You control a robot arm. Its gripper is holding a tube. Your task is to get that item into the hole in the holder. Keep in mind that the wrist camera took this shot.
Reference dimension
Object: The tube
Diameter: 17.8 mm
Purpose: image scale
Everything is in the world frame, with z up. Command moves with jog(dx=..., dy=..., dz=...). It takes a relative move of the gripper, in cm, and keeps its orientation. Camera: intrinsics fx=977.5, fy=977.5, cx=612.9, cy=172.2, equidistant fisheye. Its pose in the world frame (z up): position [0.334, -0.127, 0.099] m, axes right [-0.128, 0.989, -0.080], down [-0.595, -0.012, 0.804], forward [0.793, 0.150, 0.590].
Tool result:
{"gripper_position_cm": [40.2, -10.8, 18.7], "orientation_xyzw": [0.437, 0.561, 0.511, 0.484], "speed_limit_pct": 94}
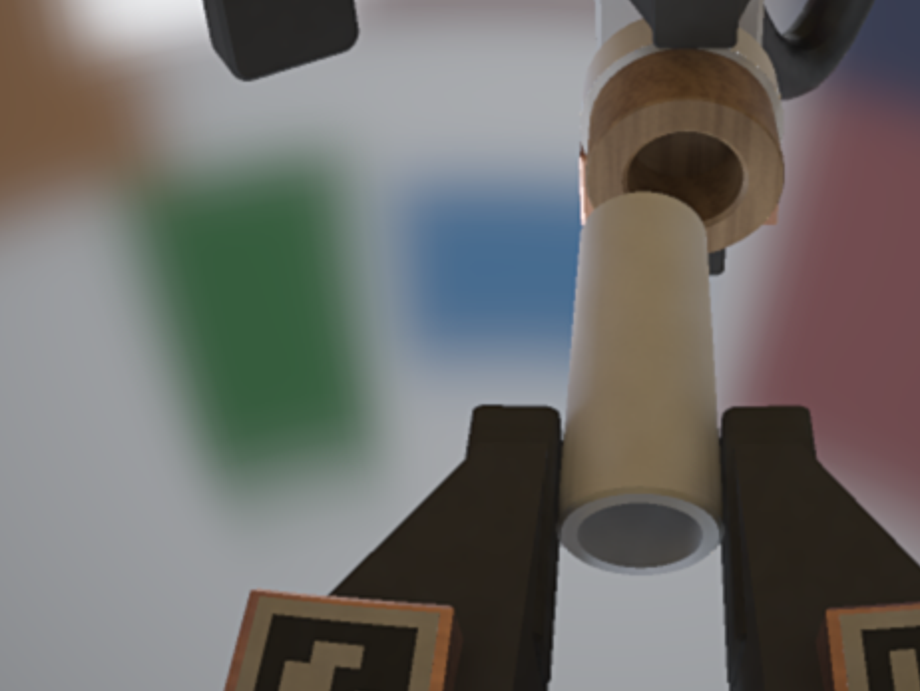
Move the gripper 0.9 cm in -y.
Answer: jog(dx=0.0, dy=-0.9, dz=0.0)
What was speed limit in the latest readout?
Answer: 94%
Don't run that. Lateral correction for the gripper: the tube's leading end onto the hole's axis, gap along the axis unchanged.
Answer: jog(dx=-0.1, dy=0.6, dz=0.1)
